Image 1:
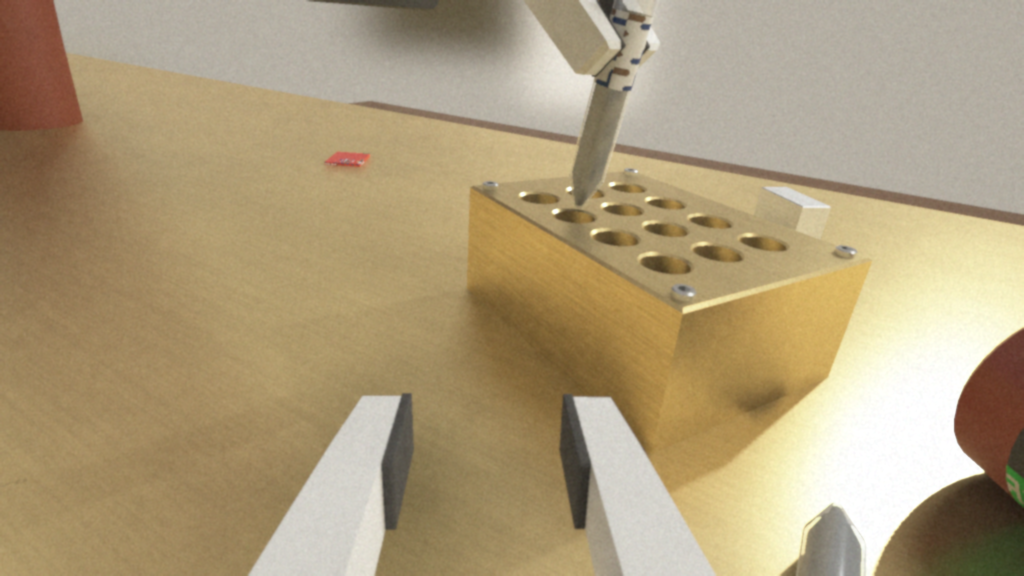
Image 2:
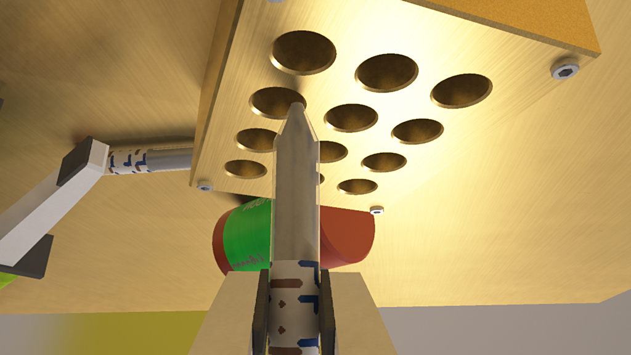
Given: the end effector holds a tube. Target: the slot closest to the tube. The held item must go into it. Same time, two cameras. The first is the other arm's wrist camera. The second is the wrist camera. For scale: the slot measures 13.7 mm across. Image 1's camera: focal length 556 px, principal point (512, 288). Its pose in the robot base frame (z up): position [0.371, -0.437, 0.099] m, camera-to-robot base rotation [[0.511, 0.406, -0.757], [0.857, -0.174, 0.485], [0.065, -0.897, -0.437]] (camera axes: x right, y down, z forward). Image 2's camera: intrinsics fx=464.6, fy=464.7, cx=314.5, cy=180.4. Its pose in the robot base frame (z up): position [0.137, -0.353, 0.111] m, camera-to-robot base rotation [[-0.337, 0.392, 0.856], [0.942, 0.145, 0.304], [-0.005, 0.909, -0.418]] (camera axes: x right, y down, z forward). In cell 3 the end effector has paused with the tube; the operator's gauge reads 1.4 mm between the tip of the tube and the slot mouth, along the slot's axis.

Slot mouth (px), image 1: (574, 215)
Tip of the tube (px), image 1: (578, 206)
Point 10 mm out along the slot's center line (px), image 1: (577, 185)
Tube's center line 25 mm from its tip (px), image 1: (598, 133)
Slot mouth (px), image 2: (277, 104)
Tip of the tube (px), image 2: (297, 104)
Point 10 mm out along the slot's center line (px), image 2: (276, 137)
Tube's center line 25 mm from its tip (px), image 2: (295, 200)
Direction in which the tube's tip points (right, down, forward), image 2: [0.00, -0.97, 0.26]
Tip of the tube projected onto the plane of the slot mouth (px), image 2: (297, 99)
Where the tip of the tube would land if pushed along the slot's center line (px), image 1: (577, 210)
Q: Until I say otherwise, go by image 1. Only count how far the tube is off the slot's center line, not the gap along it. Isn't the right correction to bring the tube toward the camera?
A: Yes
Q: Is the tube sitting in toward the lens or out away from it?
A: out
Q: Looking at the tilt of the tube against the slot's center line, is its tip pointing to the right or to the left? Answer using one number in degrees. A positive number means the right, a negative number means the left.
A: -8
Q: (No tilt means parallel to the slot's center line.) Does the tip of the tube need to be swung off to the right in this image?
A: Yes.
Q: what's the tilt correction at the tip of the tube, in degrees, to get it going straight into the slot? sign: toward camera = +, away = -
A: +5°
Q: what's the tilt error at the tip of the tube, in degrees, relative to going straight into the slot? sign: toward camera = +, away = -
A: -5°
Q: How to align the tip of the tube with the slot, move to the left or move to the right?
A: Left
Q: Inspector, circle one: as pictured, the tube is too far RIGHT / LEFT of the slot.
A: Right
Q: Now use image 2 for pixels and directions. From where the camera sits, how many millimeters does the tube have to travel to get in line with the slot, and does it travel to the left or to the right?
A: 4.9 mm, to the left
